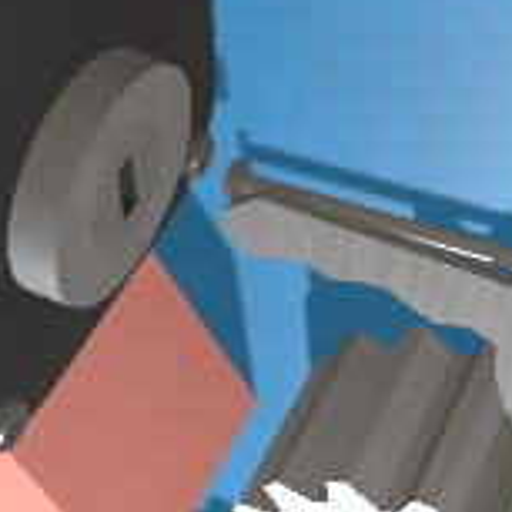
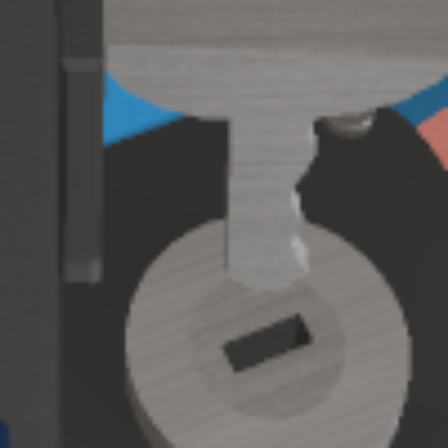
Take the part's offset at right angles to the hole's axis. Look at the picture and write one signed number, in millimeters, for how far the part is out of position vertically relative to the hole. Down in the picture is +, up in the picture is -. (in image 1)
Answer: -1.0 mm
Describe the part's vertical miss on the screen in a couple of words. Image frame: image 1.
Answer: Too far up
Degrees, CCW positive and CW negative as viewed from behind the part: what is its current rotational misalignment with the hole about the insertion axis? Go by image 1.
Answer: -21.9°
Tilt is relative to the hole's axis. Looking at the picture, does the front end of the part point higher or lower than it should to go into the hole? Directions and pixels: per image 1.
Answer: lower
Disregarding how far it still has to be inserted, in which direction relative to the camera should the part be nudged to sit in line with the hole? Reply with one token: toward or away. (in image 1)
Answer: toward
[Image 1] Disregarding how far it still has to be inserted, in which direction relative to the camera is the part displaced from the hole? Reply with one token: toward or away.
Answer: away
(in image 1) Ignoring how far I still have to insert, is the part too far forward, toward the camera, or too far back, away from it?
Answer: It's too far back.
